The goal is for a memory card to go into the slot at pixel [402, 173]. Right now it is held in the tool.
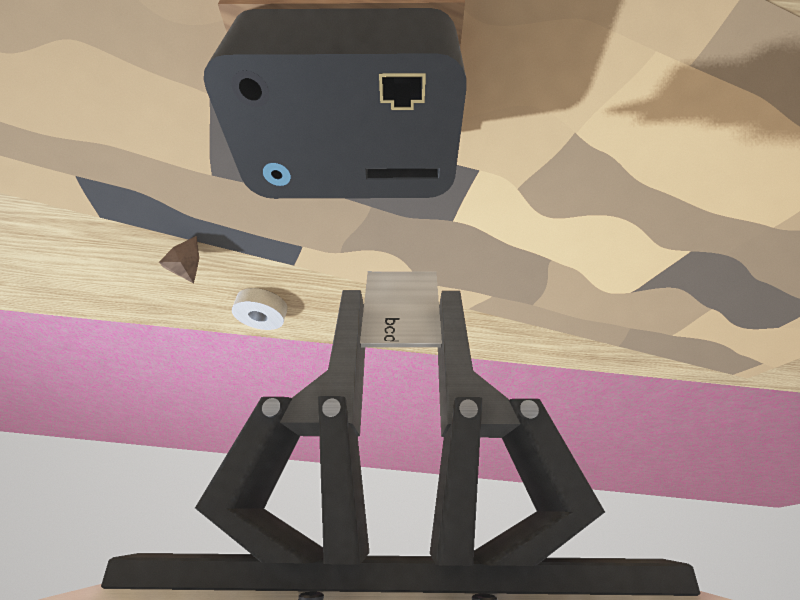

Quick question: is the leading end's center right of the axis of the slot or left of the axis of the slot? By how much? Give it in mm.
Left, 0.4 mm
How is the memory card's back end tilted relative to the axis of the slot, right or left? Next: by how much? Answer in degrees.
Left, 0.7 degrees
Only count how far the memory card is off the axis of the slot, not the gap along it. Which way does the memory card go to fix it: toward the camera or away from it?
Toward the camera, 18.2 mm.
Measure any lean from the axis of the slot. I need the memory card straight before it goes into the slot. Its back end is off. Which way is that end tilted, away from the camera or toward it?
Toward the camera.
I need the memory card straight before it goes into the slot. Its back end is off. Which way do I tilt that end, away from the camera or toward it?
Away from the camera.
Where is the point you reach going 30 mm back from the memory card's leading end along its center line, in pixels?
x=401, y=340
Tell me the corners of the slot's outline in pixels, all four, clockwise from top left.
x=366, y=169, x=438, y=169, x=437, y=178, x=367, y=178
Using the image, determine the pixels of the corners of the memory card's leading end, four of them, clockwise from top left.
x=367, y=270, x=436, y=271, x=436, y=275, x=368, y=275
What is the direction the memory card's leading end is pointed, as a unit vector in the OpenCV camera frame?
[0.01, -0.72, 0.70]
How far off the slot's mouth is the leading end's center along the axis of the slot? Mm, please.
31.2 mm
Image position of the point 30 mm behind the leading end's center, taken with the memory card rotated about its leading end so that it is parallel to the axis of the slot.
x=402, y=348
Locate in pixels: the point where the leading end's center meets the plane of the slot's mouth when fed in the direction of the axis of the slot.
x=401, y=212
